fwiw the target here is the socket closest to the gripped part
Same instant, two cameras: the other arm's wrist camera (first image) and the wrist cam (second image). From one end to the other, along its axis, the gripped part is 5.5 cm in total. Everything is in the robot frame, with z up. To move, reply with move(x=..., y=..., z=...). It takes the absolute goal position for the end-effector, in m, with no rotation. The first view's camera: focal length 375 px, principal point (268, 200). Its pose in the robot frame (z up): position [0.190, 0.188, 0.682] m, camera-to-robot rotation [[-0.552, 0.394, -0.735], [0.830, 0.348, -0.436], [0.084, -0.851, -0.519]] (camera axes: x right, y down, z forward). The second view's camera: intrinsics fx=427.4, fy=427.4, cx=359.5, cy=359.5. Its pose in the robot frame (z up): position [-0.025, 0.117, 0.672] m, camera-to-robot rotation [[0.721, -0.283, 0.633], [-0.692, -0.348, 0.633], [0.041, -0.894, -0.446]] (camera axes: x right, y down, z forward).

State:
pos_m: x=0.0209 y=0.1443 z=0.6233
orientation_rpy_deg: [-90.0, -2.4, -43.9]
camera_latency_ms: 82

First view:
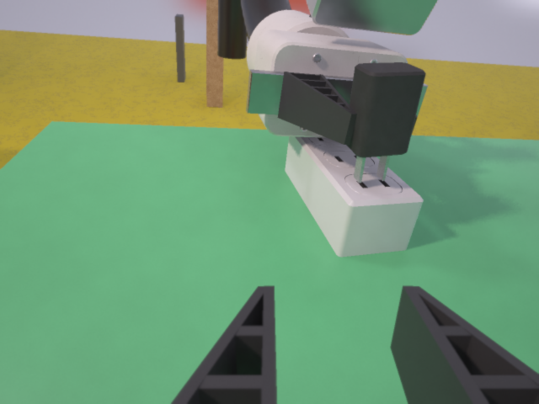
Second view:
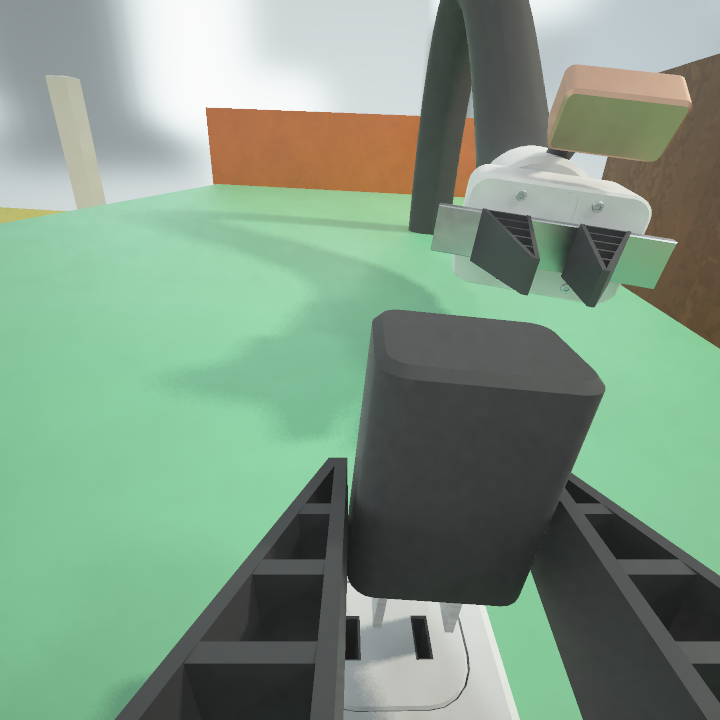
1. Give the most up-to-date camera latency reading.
82 ms

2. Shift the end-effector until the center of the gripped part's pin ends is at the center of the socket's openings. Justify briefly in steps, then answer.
Now at x=0.0209 y=0.1443 z=0.6233
Move by x=-0.0043 y=0.0016 z=-0.0039
x: 0.0209 - 0.0043 = 0.0166
y: 0.1443 + 0.0016 = 0.1459
z: 0.6233 - 0.0039 = 0.6194
Answer: move(x=0.0166, y=0.1459, z=0.6194)

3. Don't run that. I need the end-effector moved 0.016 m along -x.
move(x=0.0049, y=0.1443, z=0.6233)
